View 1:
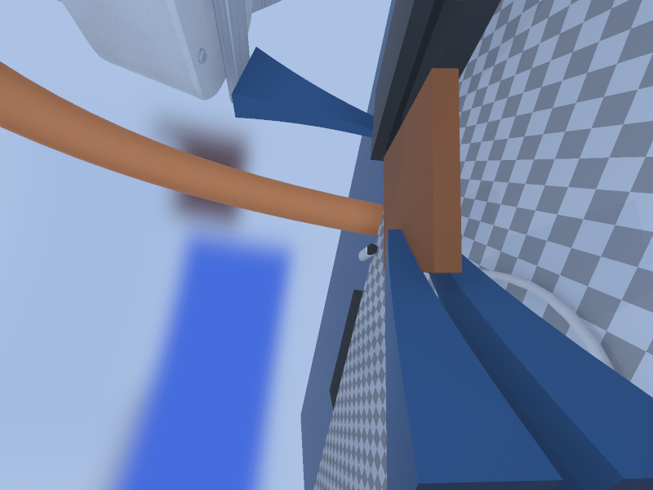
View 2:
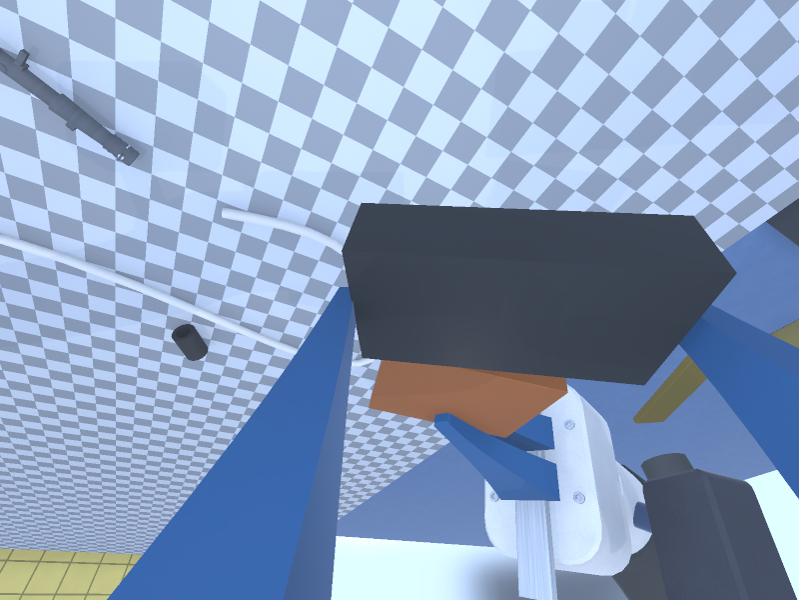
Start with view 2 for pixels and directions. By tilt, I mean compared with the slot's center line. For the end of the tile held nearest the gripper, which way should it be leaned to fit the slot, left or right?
right
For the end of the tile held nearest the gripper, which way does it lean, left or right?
left
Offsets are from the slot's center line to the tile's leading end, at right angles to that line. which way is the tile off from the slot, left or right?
left
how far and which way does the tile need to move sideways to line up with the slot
3.2 mm right
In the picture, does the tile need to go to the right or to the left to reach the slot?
It needs to go to the right.
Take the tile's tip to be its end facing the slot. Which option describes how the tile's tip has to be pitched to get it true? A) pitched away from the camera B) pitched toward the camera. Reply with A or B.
A
